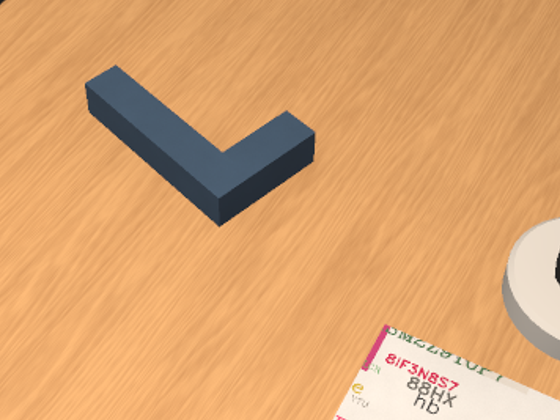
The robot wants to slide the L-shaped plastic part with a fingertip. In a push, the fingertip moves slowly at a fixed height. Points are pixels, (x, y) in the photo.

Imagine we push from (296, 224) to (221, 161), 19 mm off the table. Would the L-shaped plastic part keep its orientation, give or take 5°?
Yes.
